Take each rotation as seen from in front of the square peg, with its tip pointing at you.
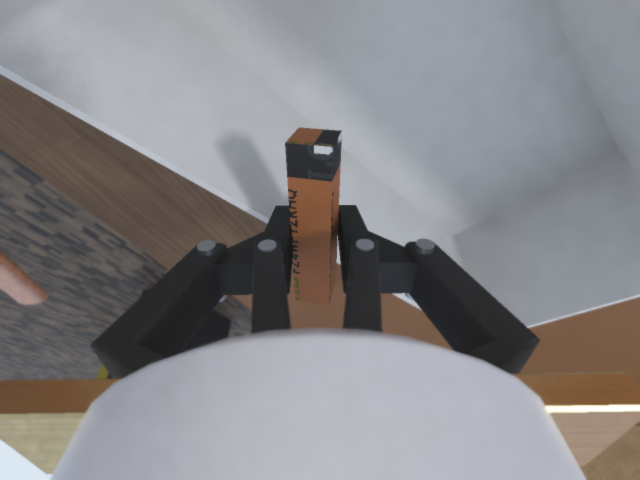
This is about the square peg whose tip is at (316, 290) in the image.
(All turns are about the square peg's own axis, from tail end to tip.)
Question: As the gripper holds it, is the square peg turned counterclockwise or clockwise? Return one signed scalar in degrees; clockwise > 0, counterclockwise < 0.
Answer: -14
